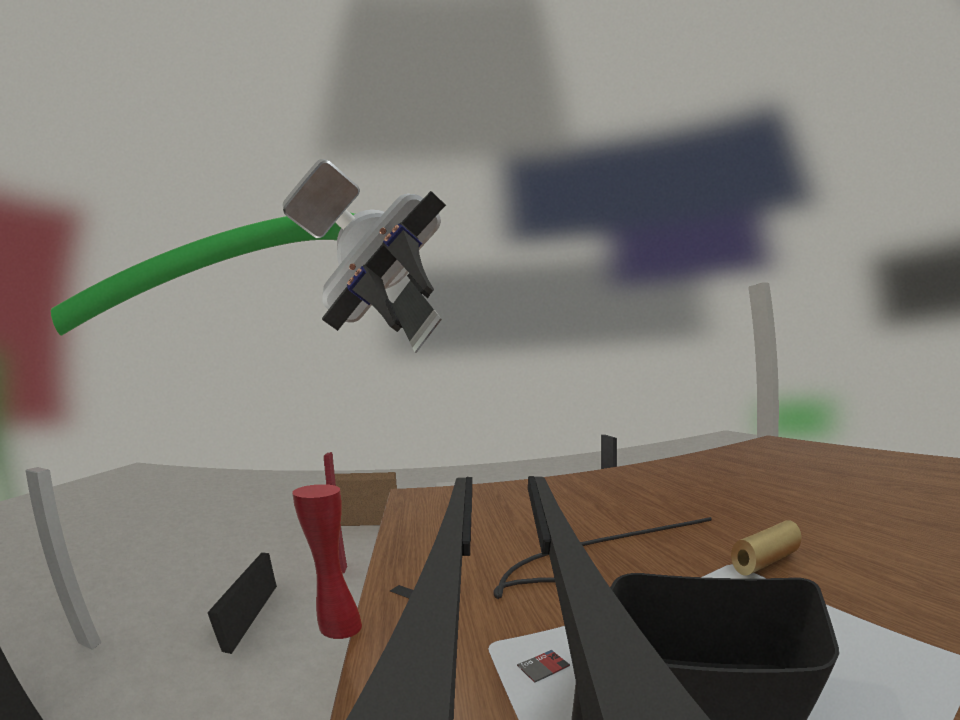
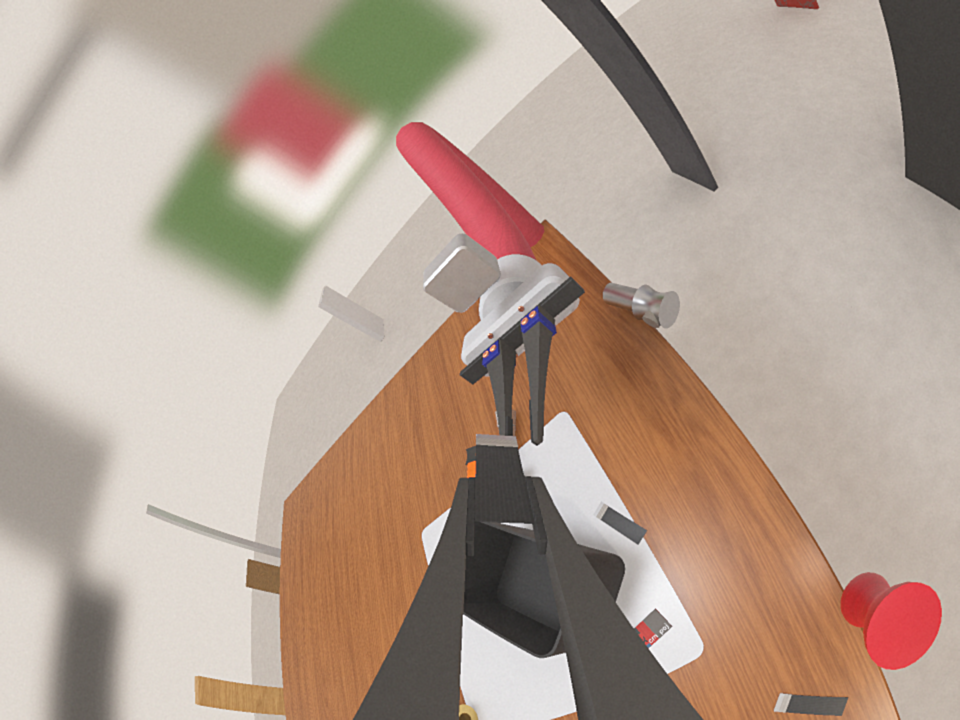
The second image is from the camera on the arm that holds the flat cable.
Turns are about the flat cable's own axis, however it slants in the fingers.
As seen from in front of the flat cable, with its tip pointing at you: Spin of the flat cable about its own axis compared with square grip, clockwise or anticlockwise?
Anticlockwise

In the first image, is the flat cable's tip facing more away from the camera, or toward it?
Toward
